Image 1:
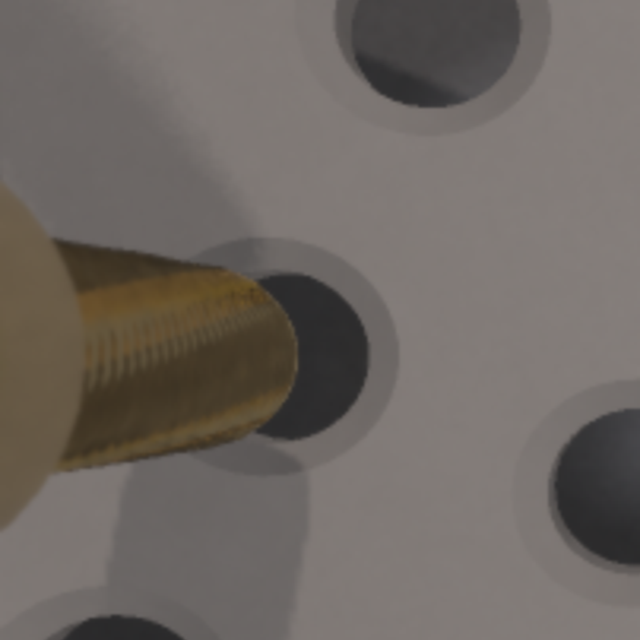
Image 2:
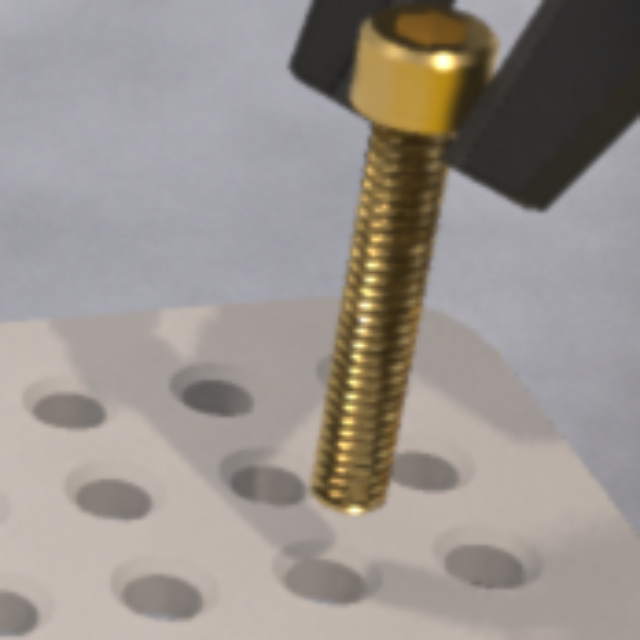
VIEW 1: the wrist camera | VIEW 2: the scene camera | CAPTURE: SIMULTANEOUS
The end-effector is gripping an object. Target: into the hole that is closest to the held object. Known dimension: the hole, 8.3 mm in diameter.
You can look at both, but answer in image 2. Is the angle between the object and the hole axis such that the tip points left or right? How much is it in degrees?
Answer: 0°

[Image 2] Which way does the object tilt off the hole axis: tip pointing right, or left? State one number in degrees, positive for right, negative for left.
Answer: 0

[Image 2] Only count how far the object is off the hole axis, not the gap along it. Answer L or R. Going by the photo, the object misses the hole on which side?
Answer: R

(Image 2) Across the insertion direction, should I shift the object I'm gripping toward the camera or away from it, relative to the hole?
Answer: I should shift it toward the camera.
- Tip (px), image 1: [200, 356]
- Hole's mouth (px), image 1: [267, 356]
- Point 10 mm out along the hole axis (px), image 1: [223, 356]
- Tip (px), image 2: [347, 494]
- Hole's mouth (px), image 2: [327, 571]
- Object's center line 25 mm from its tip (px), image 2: [384, 288]
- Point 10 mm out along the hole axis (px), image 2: [340, 495]
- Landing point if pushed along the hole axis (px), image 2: [333, 569]
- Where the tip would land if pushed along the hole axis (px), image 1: [245, 356]
